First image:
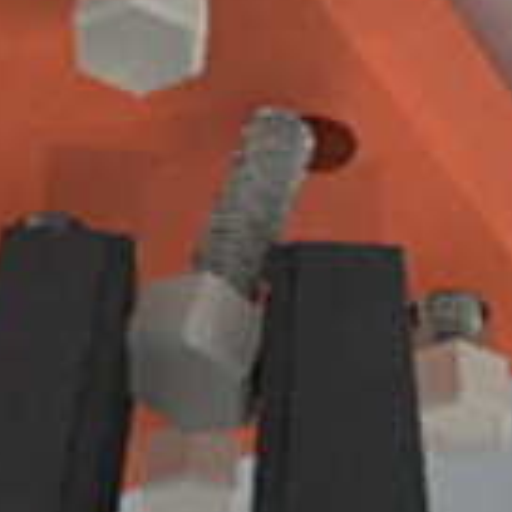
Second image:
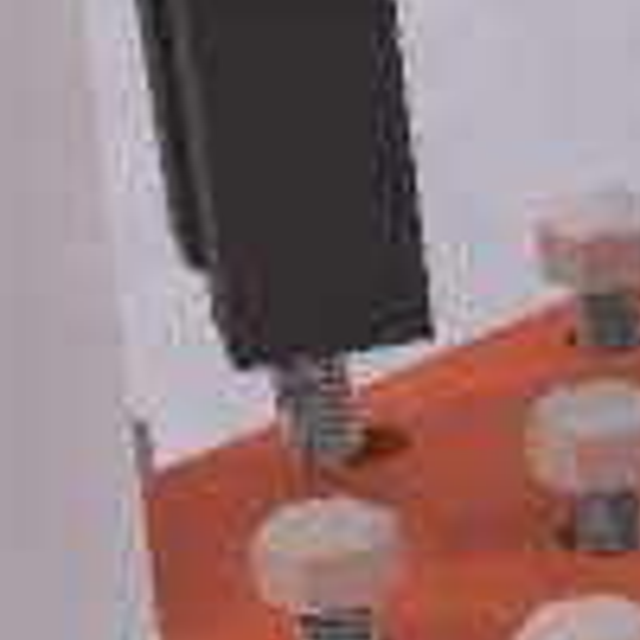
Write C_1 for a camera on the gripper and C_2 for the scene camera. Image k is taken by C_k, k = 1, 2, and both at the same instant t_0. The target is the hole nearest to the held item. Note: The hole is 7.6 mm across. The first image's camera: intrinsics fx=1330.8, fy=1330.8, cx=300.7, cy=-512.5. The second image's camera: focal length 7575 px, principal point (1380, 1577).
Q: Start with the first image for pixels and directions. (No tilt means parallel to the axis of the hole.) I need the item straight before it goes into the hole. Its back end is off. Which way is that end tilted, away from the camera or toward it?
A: Toward the camera.
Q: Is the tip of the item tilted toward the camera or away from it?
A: away
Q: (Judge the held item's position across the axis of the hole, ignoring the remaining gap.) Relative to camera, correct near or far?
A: Far
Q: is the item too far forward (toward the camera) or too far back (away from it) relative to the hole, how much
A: too far forward, 3.2 mm
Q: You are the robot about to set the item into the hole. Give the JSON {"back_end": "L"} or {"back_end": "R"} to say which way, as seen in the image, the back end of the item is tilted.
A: {"back_end": "L"}
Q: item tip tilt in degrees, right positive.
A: 15
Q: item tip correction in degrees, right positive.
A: -15
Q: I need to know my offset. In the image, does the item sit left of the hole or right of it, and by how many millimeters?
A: Left of it, 3.0 mm
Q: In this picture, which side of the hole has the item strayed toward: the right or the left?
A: It has strayed toward the left.
